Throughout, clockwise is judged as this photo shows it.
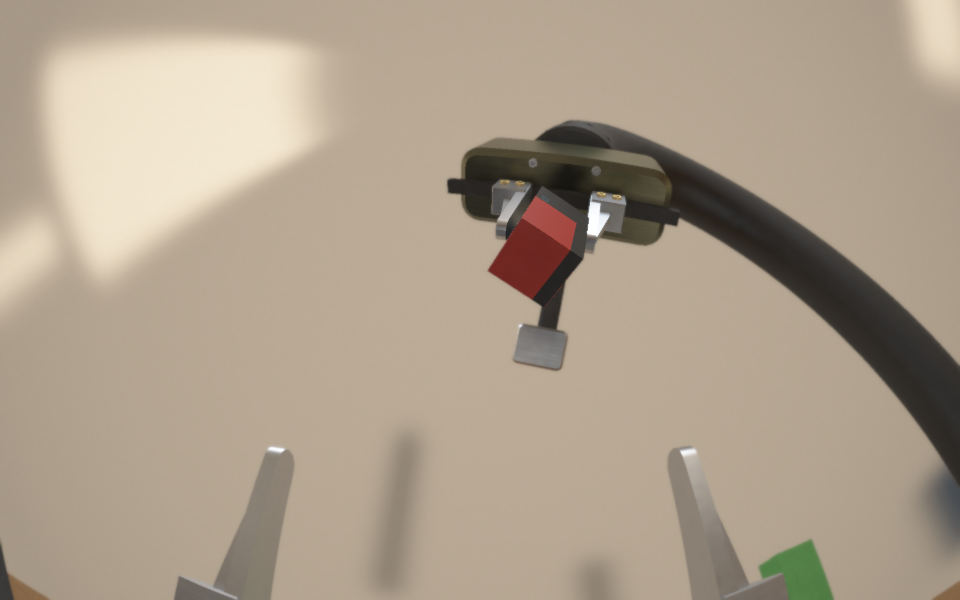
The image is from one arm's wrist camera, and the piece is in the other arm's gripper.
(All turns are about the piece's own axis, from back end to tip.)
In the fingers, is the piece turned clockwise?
yes
